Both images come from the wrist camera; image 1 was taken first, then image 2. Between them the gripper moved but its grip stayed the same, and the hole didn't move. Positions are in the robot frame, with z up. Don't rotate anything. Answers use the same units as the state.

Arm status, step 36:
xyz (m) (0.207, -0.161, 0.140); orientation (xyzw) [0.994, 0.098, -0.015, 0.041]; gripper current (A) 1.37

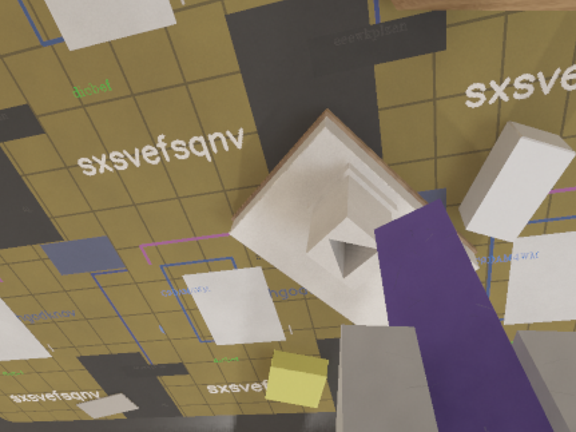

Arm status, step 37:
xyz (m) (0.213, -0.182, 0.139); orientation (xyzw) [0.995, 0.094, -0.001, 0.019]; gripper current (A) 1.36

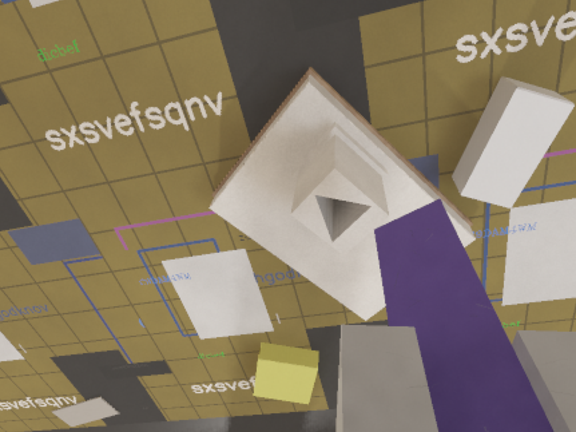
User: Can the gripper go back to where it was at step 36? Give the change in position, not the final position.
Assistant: (-0.006, 0.021, 0.001)
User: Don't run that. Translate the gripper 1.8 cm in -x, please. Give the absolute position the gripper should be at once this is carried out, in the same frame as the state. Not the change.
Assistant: (0.195, -0.182, 0.139)
